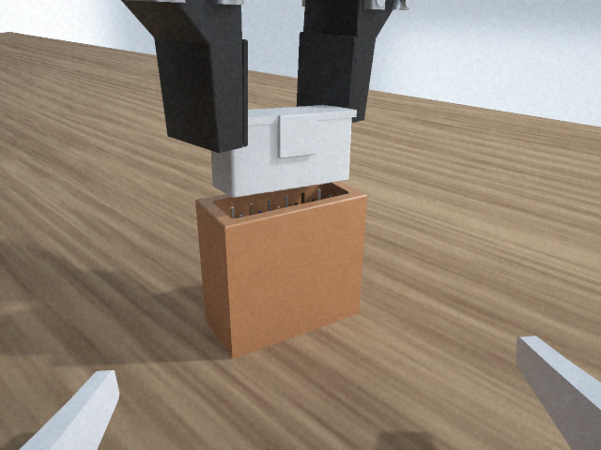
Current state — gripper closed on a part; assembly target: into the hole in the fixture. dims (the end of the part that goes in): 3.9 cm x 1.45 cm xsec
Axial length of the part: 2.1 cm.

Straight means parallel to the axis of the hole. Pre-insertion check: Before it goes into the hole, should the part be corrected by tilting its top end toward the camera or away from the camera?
Its top end should be tilted 5° toward the camera.
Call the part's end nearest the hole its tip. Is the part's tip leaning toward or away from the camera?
It's leaning toward the camera.
